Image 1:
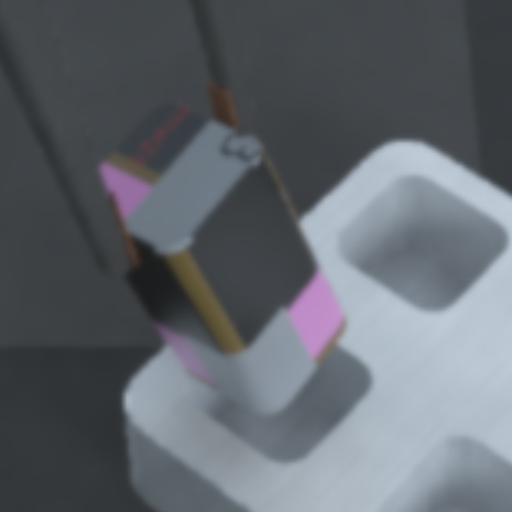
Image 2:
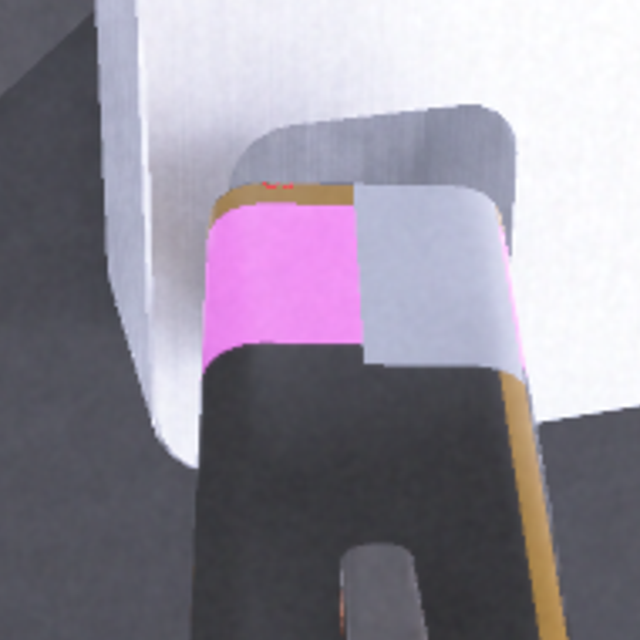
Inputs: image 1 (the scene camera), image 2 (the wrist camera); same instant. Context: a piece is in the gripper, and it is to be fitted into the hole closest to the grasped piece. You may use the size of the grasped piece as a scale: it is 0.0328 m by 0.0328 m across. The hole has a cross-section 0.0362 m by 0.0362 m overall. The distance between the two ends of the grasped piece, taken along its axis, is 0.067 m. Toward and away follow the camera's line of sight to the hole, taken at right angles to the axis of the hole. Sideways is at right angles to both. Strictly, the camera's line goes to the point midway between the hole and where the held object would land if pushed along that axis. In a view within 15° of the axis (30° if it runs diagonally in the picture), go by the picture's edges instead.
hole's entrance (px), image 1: (279, 383)
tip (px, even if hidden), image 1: (265, 343)
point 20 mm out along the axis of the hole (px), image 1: (282, 335)
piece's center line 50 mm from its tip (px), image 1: (194, 219)
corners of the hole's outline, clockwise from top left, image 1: (173, 390), (270, 297), (385, 376), (290, 475)
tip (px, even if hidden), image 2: (349, 285)
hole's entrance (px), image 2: (374, 246)
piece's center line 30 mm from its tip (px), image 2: (362, 502)
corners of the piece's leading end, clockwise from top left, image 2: (215, 182), (498, 187), (471, 379), (214, 375)
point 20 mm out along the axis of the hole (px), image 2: (429, 339)
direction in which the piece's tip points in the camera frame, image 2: [0.00, -0.57, 0.82]
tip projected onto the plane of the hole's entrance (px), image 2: (326, 242)
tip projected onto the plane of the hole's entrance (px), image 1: (264, 365)
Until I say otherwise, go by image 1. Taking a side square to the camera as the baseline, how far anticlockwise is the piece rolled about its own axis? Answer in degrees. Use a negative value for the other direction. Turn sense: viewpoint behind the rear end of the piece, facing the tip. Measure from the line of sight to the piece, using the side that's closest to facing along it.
26
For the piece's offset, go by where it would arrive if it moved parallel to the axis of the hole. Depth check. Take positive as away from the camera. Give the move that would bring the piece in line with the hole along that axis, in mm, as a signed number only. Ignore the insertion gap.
-4.9
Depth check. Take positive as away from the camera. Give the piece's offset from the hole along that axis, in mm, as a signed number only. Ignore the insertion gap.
+4.9
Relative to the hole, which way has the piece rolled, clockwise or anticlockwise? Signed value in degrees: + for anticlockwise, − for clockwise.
0
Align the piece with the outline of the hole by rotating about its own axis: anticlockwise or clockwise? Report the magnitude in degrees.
0°
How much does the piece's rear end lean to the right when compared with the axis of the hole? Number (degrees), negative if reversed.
-19
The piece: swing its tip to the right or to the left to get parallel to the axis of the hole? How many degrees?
left, 19°
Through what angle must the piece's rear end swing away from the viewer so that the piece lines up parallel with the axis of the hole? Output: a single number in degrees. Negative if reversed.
1
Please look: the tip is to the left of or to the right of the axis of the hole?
left
